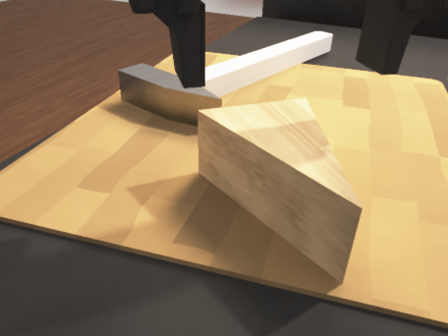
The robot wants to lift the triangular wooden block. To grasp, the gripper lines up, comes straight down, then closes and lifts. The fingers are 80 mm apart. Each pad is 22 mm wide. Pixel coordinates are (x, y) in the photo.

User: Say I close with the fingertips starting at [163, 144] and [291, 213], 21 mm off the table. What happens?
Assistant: A finger hits the triangular wooden block on the way in.
